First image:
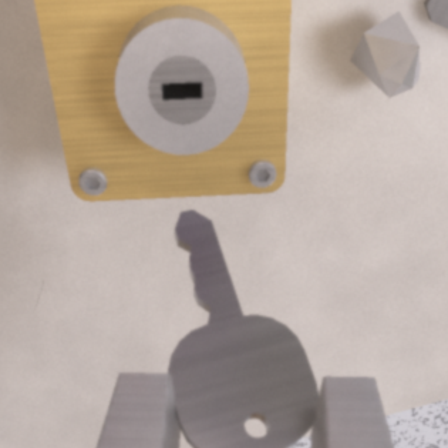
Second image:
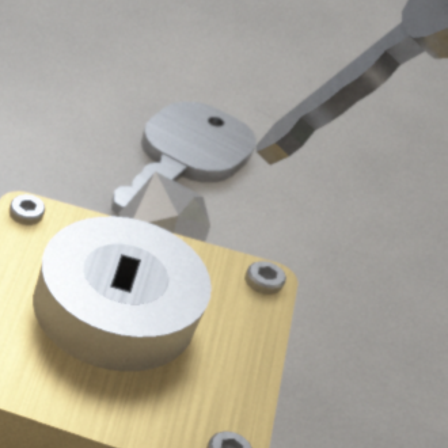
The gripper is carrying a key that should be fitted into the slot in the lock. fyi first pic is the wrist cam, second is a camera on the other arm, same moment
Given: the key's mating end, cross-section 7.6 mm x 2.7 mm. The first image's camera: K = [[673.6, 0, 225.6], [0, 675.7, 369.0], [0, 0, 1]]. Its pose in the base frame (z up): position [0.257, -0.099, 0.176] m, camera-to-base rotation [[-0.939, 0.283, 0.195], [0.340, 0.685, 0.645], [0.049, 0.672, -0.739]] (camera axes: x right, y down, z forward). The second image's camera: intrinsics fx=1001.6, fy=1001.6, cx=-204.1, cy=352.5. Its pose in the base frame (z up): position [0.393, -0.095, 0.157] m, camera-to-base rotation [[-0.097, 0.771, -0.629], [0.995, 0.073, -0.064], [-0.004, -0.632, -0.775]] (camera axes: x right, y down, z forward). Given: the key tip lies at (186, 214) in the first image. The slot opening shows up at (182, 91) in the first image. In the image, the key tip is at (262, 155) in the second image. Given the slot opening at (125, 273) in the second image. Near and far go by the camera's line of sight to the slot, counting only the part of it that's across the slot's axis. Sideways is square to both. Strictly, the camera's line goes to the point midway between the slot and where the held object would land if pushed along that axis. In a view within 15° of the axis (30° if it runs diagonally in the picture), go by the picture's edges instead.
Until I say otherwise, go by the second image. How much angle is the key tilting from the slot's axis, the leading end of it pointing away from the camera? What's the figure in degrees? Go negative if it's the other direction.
-18
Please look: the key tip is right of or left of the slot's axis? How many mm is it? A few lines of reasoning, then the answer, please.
Leading end at (262, 155), slot at (125, 273)
Gap along the axis ≈ 28.2 mm
Pushed straight in, it lands at (199, 295)
Its miss has a component of 76.5 px right
Scale that way ≈ 6.55 px/mm
Offset = 76.5 / 6.55 = 11.7 mm
Answer: 11.7 mm right
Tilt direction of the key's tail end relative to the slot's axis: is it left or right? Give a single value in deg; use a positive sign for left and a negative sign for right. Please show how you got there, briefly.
Leading end at (262, 155)
20 mm back along its center line: (399, 48)
If it were straight, that would be at (321, 26)
The difference has a component of 85.6 px right
At about 8.84 px/mm, that's 85.6 / 8.84 = 9.7 mm
Its tail end leans asin(9.7 / 20) = 29° that way, so its leading end points left
Answer: -29
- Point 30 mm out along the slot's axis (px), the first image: (182, 157)
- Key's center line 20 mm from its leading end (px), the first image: (218, 314)
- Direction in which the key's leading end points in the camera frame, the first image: [-0.29, -0.92, 0.27]
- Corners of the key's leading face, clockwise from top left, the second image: (255, 145), (269, 158), (270, 165), (255, 152)
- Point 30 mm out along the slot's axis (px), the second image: (180, 123)
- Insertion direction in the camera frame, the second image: [0.00, 0.63, 0.77]
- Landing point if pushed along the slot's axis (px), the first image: (185, 147)
